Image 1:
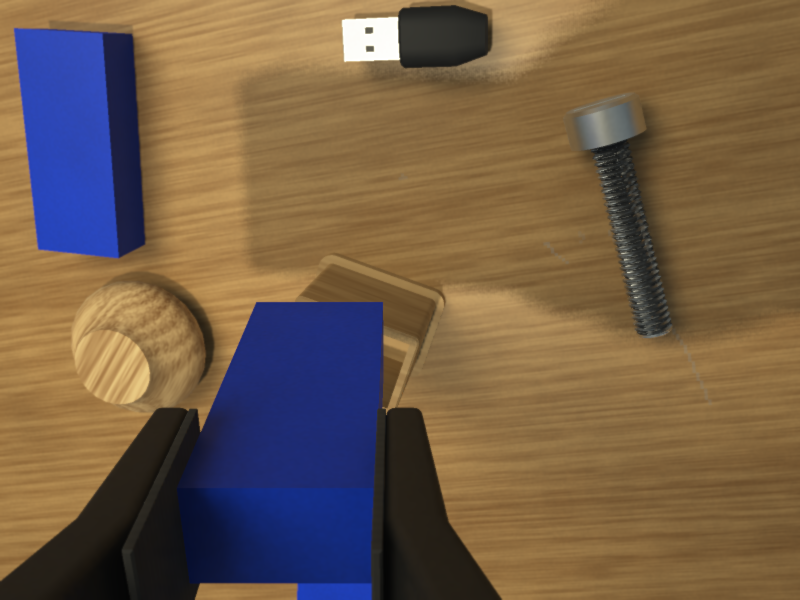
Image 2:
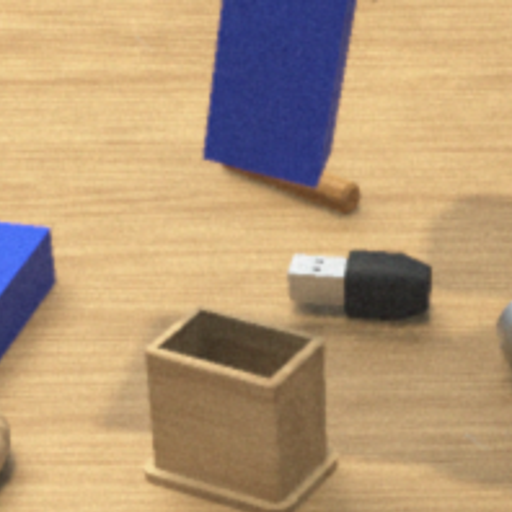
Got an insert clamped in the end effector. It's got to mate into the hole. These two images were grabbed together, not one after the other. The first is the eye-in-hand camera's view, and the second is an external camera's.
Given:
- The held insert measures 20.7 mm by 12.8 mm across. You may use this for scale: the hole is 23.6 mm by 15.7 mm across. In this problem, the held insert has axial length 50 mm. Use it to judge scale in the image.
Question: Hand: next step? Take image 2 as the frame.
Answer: Swing the insert's back end 9 degrees to the left and 7 degrees away from the viewer, pivoting on its tip. Twist it 17 degrees clockwise, as seen from its back end. Shift the insert 7.4 mm to the left and 14.8 mm toward the viewer. Then push it straight in.
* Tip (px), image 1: (321, 337)
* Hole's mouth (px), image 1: (345, 357)
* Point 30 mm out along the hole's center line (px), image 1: (303, 424)
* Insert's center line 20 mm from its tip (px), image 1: (308, 398)
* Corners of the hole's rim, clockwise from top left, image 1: (302, 305), (409, 344), (387, 408), (284, 370)
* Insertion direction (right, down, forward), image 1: [0.18, -0.32, 0.93]
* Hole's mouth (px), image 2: (234, 343)
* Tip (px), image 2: (267, 155)
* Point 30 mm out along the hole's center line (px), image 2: (226, 190)
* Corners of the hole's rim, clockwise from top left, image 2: (155, 347), (201, 309), (313, 339), (270, 379)
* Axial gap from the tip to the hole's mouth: 29.2 mm
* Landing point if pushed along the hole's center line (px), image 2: (273, 301)
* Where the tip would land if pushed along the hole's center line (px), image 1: (360, 285)
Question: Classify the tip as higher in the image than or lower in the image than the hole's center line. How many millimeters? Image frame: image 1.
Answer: Higher, 16.2 mm
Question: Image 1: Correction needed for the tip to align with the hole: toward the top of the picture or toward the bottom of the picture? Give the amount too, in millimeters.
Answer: Down, 16.2 mm
